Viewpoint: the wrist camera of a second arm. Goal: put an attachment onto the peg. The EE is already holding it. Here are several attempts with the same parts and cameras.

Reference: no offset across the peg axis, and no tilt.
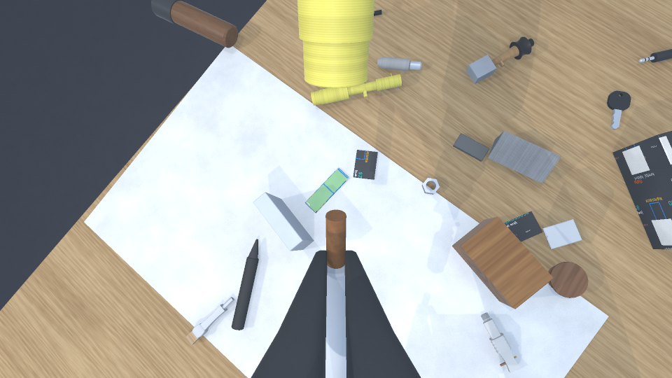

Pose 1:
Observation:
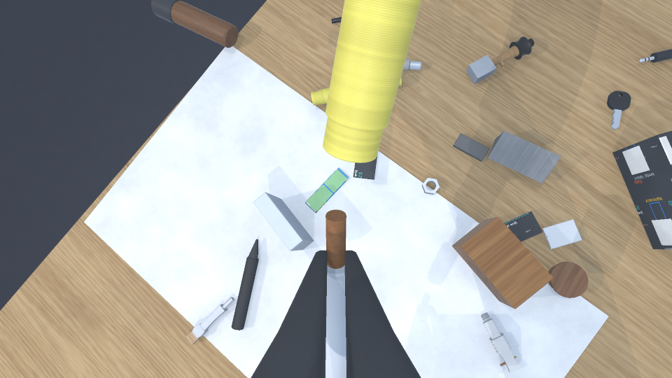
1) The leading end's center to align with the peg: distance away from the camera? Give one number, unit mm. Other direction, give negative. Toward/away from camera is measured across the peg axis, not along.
-2.3

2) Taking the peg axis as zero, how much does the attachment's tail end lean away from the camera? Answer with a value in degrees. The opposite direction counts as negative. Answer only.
1

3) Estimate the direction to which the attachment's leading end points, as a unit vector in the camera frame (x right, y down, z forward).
[-0.18, 0.85, 0.49]

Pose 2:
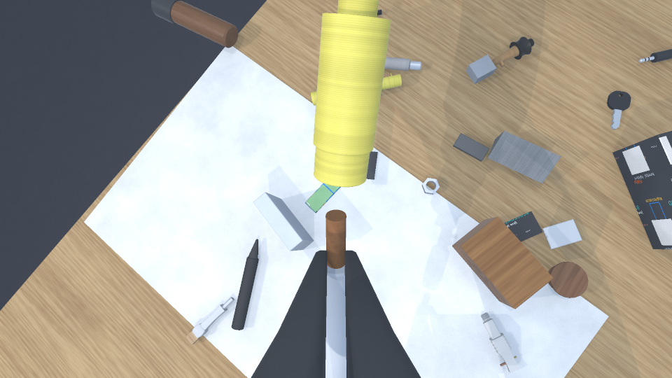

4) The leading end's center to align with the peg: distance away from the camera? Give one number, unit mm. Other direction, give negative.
-2.7

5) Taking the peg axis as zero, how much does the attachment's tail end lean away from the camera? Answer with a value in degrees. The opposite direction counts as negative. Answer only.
8

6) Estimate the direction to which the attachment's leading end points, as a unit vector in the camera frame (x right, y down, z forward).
[-0.09, 0.92, 0.39]

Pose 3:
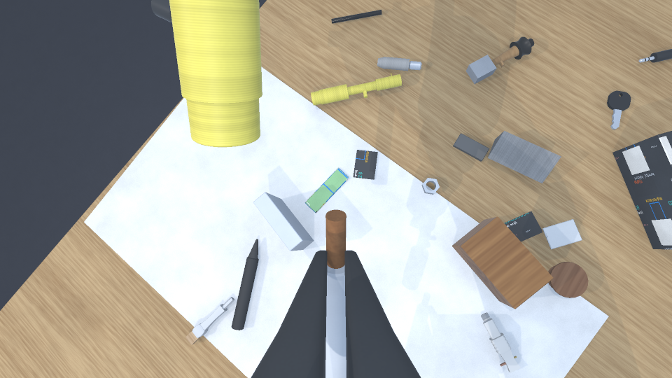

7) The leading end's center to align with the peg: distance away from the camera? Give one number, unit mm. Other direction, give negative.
7.1

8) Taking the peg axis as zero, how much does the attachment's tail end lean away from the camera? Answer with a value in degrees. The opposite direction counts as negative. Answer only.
4

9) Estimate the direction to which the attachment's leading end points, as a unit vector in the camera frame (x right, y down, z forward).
[-0.05, 0.90, 0.44]

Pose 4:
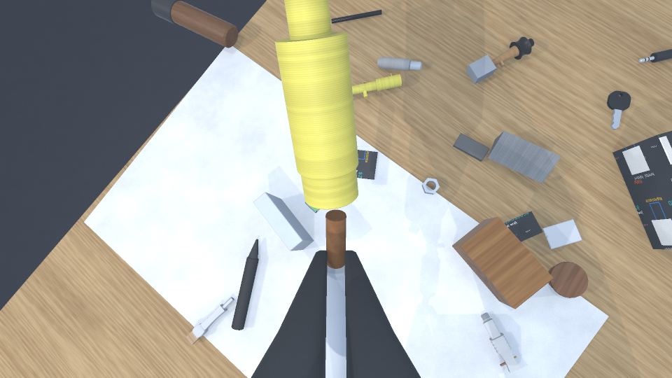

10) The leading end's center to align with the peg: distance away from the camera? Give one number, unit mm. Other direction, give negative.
1.8

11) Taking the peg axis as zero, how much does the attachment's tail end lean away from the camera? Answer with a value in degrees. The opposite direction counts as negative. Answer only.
4

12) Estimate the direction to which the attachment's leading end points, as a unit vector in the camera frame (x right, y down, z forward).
[0.11, 0.88, 0.45]

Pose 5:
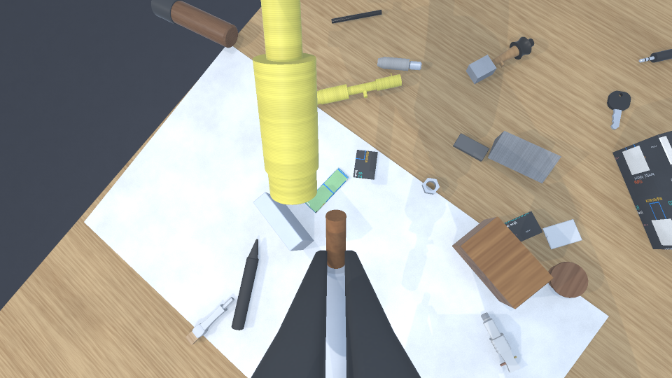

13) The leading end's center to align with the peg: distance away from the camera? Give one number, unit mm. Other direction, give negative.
-12.7

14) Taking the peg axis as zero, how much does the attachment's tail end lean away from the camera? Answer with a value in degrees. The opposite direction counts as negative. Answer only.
0

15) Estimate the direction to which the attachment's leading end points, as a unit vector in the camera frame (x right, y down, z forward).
[0.00, 0.86, 0.51]

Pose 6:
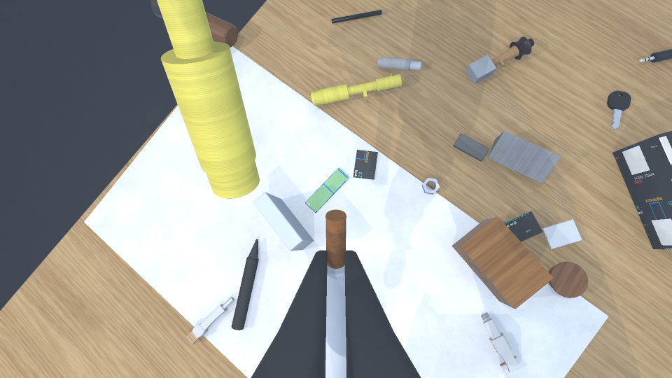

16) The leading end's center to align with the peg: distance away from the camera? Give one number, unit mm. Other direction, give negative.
-17.5

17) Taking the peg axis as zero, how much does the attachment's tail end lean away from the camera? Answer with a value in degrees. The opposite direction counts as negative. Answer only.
-7

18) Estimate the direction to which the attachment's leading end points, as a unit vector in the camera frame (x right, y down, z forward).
[0.07, 0.78, 0.62]

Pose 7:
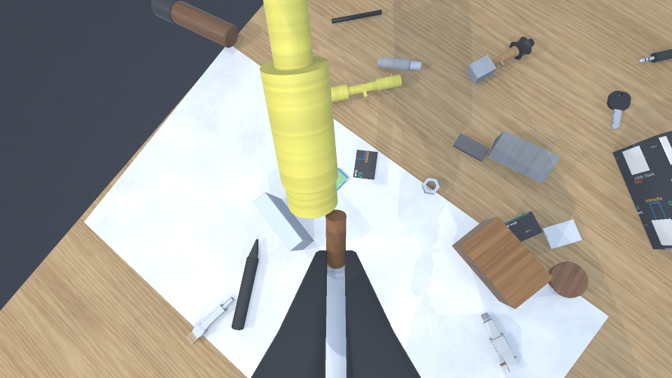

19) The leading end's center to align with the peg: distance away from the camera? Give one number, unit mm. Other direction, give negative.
-4.8

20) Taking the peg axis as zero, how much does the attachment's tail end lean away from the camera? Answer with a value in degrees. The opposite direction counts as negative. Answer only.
-3

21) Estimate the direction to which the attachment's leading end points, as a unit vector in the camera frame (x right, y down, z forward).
[0.08, 0.83, 0.56]
